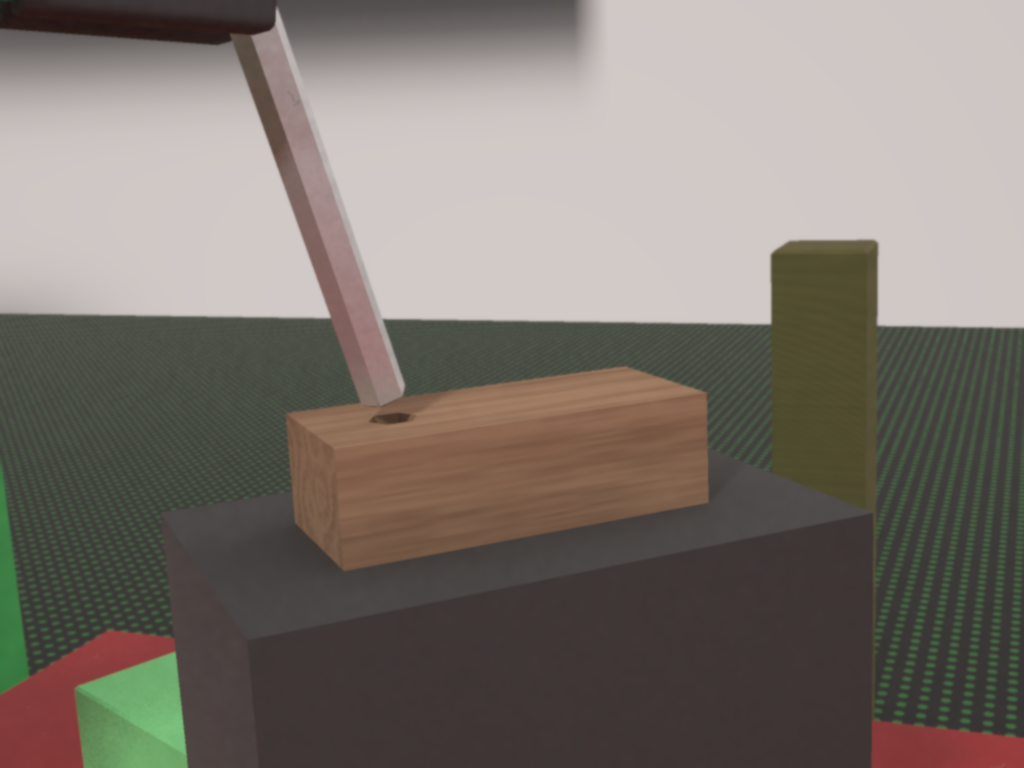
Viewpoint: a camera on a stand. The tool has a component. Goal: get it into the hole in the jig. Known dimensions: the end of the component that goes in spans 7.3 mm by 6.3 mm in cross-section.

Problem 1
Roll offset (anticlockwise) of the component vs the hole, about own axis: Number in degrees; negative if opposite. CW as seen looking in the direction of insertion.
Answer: 1.9

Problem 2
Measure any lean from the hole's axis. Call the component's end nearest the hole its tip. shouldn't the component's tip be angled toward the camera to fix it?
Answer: yes

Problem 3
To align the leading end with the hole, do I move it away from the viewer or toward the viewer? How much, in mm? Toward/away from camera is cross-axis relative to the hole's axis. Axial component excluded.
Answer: toward, 0.9 mm

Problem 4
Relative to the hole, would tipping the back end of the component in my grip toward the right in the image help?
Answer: Yes
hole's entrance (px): (392, 418)
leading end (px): (384, 397)
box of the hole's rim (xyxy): [368, 412, 416, 424]
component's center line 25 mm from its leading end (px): (331, 244)
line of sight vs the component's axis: 66.4°
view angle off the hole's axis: 77.0°
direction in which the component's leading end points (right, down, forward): [0.26, 0.87, 0.42]
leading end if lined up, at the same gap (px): (391, 398)
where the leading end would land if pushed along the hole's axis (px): (385, 417)
